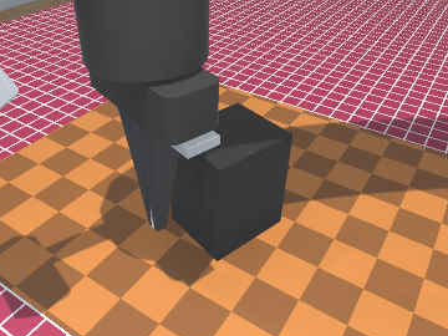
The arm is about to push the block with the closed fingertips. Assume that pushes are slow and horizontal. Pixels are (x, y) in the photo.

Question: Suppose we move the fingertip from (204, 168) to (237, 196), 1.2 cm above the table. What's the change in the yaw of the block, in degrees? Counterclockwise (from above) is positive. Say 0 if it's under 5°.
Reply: -29
